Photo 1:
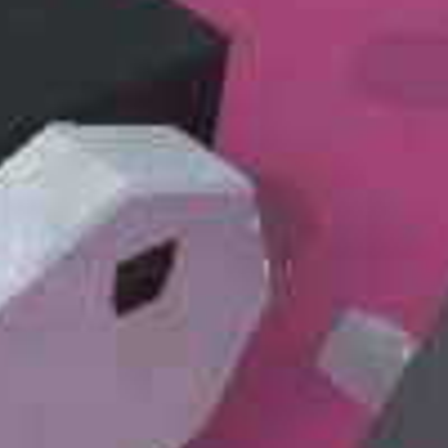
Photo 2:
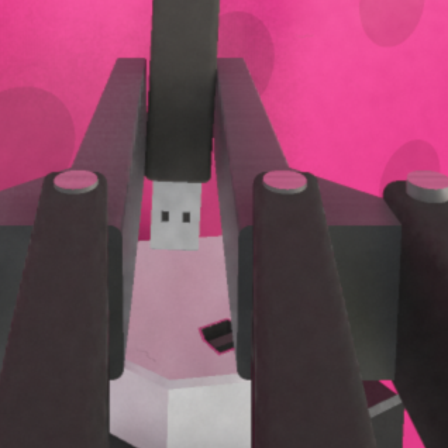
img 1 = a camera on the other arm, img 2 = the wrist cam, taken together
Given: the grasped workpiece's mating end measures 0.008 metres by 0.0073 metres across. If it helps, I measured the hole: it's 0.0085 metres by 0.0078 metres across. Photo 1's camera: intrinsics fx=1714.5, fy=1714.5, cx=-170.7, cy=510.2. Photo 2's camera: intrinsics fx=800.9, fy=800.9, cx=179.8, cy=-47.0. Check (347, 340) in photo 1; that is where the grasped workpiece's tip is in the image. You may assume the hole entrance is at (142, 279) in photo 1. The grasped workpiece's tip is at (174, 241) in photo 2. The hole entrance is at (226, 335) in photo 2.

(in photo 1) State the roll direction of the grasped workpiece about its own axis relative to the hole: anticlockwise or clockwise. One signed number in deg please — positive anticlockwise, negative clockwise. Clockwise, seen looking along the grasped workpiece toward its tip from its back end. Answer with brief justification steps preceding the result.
Across its tip, its midline runs from (327, 366) to (367, 312)
Matched to the hole, that would run from (339, 364) to (355, 315)
So it's rolled about 32° clockwise
=> -32
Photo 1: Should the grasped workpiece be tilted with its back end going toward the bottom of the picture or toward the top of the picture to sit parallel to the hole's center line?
Up
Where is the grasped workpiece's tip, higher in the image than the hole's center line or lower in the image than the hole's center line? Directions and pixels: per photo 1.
Higher
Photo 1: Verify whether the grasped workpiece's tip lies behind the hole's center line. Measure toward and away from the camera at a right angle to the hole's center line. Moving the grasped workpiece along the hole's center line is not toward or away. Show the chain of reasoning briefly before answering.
Photo 1: tip at (347, 340), hole at (142, 279)
Photo 2: tip at (174, 241), hole at (226, 335)
Let g be the gap along the axis, d the offset away from photo 1's camera, and s the offset downward in photo 1
s ≈ -8.2 mm
In photo 1 it looks 21.5 mm out along the axis: 0.84 g + 0.54 d + 0.01 s = 21.5
In photo 2 it looks -9.3 mm across the axis (right is positive): -0.99 d + 0.17 s = -9.3
Solving: g = 20.6 mm, d = 8.0 mm
=> Yes
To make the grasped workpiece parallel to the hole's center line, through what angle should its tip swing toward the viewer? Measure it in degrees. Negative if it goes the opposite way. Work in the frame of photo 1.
+1
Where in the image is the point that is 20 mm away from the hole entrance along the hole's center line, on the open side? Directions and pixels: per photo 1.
(267, 377)
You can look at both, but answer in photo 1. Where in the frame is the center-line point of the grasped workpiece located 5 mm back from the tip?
(379, 367)
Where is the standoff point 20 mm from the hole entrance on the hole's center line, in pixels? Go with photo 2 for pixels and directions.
(229, 229)
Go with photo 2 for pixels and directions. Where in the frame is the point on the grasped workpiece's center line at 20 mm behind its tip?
(179, 125)
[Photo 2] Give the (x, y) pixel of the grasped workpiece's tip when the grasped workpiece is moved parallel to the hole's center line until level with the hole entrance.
(171, 354)
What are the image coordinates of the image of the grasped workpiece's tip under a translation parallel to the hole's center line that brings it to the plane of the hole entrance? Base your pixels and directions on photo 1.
(217, 244)
